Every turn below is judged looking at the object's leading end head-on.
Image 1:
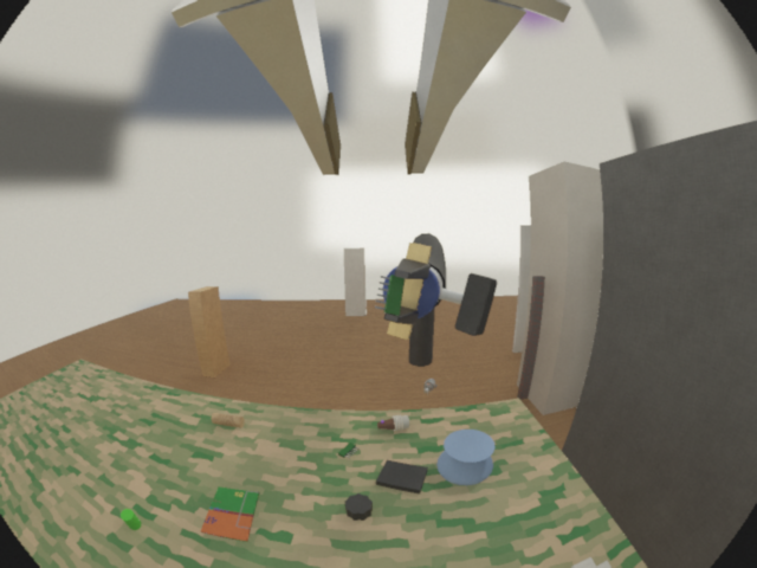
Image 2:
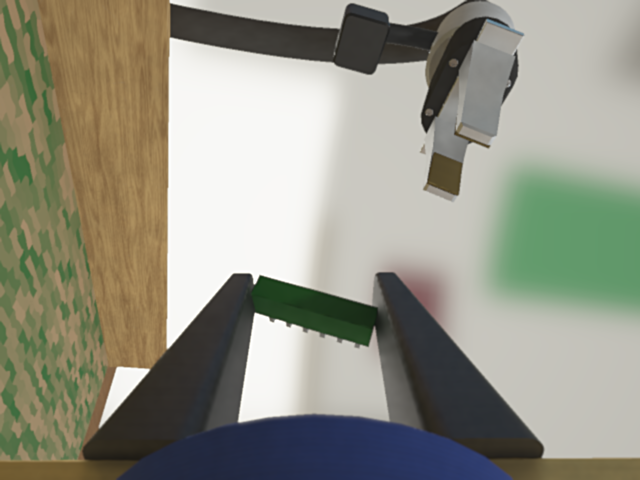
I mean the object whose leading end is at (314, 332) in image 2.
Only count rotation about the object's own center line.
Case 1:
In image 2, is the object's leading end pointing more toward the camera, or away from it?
Away
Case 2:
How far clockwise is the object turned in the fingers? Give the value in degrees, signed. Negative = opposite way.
-18
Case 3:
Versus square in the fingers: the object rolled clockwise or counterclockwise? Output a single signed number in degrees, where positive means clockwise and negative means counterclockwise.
-18
